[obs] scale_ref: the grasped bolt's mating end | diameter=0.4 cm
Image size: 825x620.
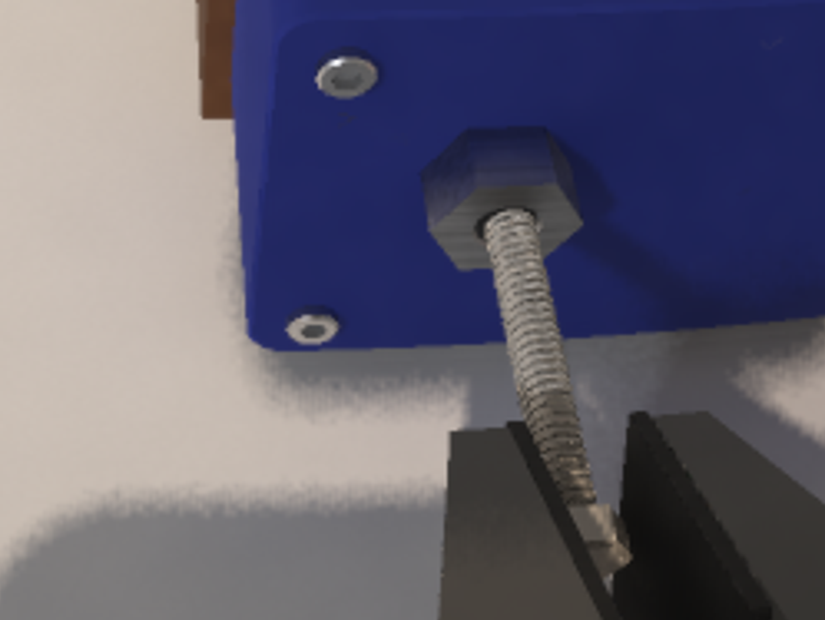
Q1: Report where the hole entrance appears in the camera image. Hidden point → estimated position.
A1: x=507, y=228
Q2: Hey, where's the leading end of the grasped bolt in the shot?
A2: x=509, y=224
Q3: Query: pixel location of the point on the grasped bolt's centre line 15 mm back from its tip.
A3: x=543, y=383
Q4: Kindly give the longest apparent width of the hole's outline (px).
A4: 63
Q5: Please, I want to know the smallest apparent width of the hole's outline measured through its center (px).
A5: 36
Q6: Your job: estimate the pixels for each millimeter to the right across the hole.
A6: 13.0
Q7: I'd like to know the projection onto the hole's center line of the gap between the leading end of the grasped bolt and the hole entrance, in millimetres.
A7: 0.2
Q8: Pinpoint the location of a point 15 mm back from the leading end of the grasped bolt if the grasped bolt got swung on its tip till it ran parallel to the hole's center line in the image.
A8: x=540, y=385
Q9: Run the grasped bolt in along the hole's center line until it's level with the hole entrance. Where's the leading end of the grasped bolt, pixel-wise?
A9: x=508, y=222
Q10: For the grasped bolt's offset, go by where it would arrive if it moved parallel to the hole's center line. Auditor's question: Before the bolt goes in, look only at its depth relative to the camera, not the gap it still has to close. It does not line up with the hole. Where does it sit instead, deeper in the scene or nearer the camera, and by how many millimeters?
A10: Nearer the camera, 0.7 mm
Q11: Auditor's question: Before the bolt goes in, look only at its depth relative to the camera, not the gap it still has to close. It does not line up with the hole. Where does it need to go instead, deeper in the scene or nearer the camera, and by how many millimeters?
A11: Deeper in the scene, 0.7 mm
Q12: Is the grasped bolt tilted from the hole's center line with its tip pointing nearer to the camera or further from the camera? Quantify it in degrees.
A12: 1° further
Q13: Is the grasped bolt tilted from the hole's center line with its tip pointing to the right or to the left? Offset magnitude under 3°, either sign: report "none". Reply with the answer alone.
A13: none
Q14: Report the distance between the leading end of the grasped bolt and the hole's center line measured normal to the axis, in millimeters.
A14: 0.7
